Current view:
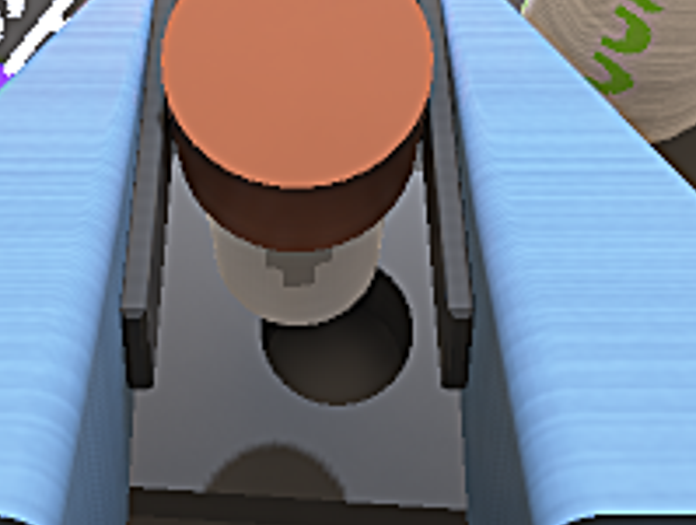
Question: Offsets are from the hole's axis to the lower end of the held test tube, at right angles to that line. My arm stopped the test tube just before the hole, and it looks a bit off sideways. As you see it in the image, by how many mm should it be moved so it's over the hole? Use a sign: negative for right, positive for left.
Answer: -3.8 mm

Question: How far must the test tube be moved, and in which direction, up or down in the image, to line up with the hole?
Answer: 1.9 mm down

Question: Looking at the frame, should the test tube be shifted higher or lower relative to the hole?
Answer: Lower

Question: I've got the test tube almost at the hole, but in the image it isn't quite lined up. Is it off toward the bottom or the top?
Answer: top
